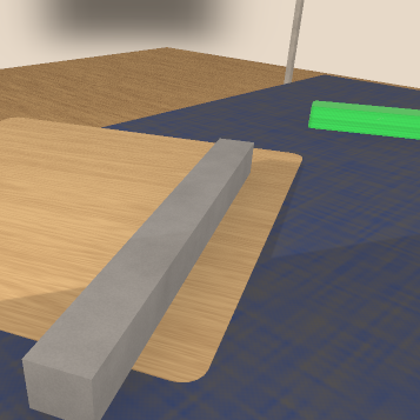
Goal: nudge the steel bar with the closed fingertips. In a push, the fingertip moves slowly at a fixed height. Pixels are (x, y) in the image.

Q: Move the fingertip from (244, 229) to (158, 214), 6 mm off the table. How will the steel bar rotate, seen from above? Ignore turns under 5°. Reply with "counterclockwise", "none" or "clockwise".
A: counterclockwise

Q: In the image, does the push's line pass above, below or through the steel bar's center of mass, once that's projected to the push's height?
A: Above it

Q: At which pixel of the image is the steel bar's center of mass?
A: (180, 229)

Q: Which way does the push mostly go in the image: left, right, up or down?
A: left
